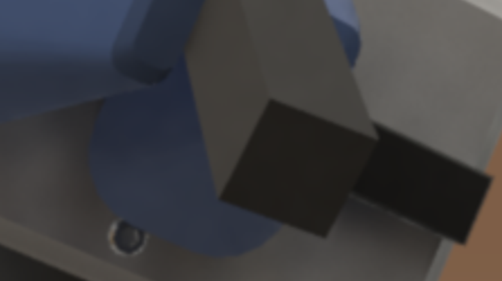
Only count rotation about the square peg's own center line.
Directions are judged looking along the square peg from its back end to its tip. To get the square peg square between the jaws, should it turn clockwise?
No

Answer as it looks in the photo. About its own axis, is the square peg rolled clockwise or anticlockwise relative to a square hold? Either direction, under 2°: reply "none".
Anticlockwise

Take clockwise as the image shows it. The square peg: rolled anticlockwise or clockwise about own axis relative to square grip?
Anticlockwise

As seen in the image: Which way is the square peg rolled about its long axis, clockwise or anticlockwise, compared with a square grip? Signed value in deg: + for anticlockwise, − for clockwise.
4
